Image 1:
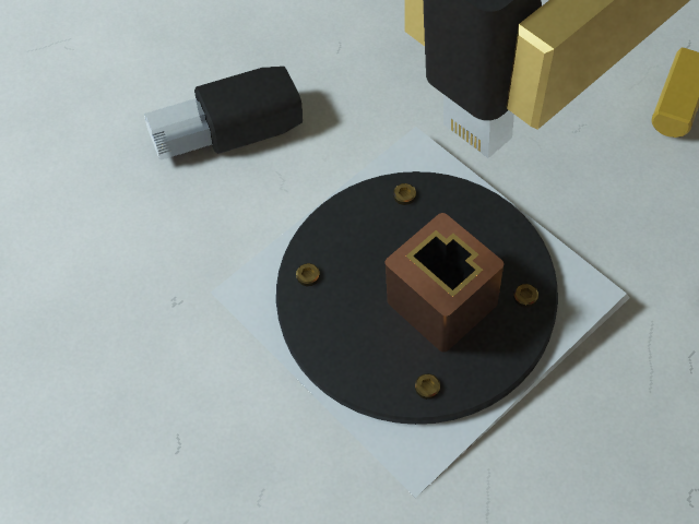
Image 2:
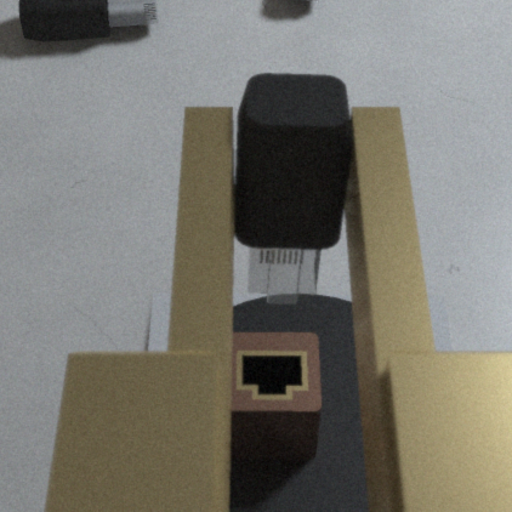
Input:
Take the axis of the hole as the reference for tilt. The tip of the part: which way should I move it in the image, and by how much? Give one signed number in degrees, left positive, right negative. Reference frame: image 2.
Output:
-2°
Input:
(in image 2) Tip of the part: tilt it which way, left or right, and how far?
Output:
2° to the right
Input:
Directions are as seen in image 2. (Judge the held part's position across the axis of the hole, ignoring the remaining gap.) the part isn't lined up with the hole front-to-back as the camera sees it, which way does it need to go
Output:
back, away from the camera
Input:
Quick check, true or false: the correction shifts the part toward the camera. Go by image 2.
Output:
False
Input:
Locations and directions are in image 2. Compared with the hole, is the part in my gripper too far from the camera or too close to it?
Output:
It's too close to the camera.
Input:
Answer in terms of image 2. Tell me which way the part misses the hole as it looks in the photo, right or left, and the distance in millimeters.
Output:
Right, 1.0 millimeters
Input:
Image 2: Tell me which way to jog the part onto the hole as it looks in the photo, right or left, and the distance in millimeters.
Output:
Left, 1.0 millimeters
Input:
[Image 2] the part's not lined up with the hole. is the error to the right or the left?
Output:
to the right
